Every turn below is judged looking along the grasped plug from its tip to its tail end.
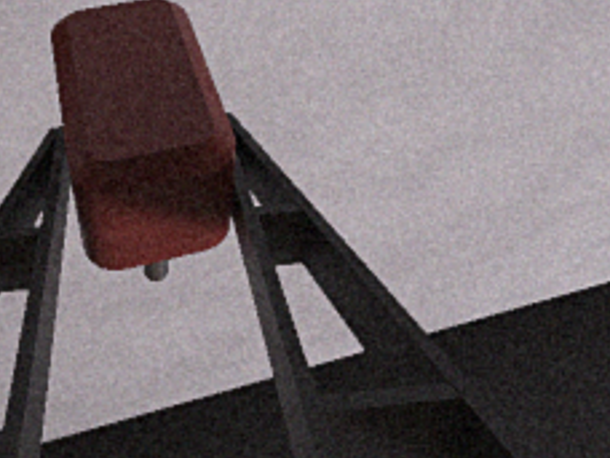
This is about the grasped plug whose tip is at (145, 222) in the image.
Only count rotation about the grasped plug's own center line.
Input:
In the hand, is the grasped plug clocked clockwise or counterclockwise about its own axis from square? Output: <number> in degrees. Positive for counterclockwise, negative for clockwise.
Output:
-8
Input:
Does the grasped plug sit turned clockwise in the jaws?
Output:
yes
